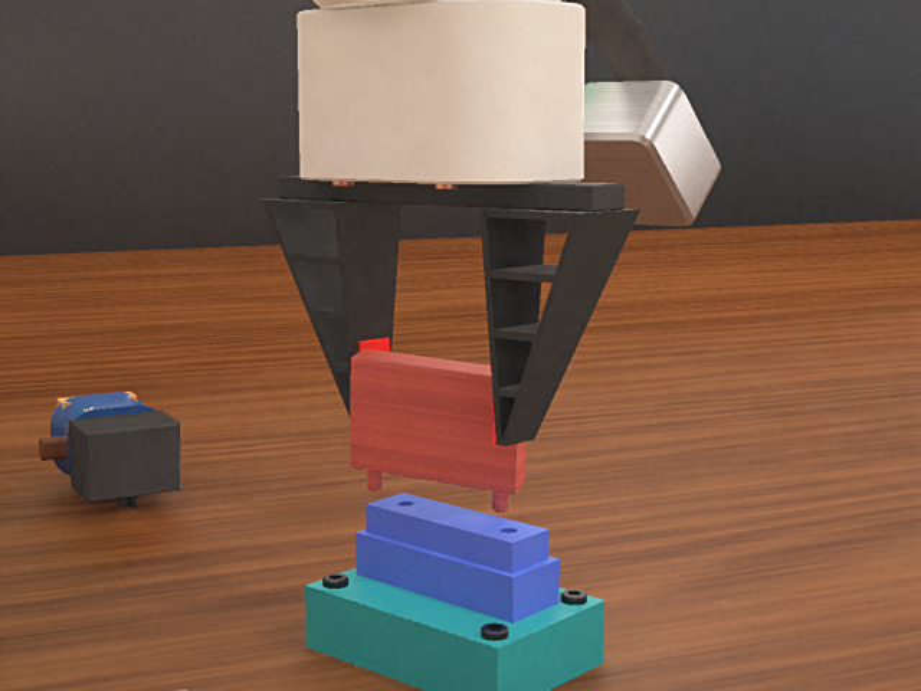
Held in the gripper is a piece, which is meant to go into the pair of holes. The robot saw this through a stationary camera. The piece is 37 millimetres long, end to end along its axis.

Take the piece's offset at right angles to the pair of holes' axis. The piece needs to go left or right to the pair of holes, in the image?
Right
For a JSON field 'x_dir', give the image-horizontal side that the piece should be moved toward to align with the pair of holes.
right
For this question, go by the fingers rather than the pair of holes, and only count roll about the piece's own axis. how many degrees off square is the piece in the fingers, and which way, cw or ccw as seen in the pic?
21° ccw
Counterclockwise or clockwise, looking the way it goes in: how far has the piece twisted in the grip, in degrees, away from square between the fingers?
counterclockwise, 21 degrees
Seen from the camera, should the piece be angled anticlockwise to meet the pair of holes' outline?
No
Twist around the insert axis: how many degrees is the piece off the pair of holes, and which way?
21°, counterclockwise
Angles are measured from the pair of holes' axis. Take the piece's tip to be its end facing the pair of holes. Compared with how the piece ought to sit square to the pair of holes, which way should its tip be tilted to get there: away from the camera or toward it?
Toward it
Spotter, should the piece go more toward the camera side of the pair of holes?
Yes
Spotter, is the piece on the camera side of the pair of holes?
No
